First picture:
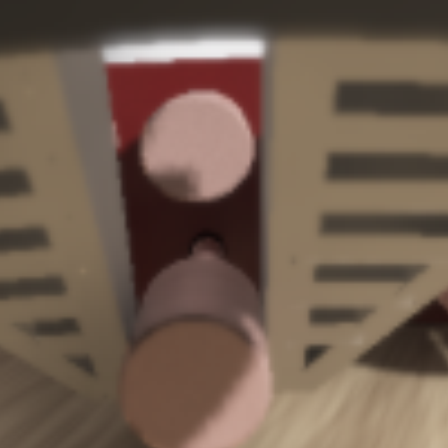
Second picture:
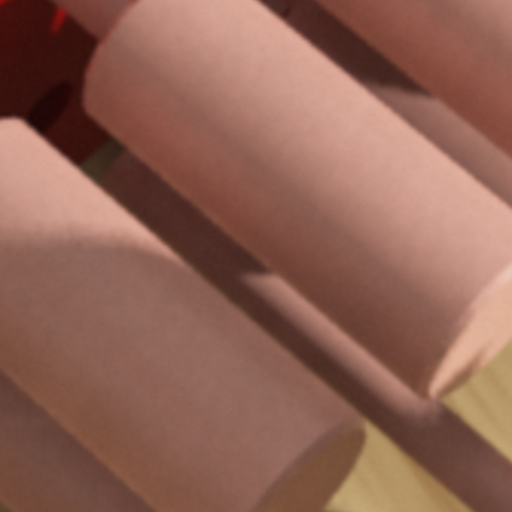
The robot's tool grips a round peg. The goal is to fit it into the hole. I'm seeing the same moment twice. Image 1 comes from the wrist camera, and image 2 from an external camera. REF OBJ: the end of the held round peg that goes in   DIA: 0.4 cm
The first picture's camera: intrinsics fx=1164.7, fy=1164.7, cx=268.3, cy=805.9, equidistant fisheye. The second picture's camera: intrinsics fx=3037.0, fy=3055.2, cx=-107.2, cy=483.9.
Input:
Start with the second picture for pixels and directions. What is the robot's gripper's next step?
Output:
It's lined up and straight, so push it straight in.
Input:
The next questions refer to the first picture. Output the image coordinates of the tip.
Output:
[207, 253]
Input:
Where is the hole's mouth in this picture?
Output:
[207, 248]
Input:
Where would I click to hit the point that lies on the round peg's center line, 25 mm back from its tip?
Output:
[204, 287]
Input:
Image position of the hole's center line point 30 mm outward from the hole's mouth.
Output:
[202, 288]
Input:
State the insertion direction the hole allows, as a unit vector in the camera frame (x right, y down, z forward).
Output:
[-0.03, -0.59, 0.81]
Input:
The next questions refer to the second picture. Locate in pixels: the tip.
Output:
[122, 168]
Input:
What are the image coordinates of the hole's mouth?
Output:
[47, 110]
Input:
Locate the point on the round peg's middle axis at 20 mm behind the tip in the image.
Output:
[346, 360]
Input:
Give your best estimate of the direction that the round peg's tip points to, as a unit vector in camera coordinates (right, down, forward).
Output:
[-0.69, -0.64, 0.33]
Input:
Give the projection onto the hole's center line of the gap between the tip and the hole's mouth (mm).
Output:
7
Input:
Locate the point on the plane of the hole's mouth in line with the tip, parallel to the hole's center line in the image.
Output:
[49, 105]
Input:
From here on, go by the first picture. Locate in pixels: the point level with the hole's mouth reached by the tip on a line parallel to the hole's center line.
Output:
[208, 245]
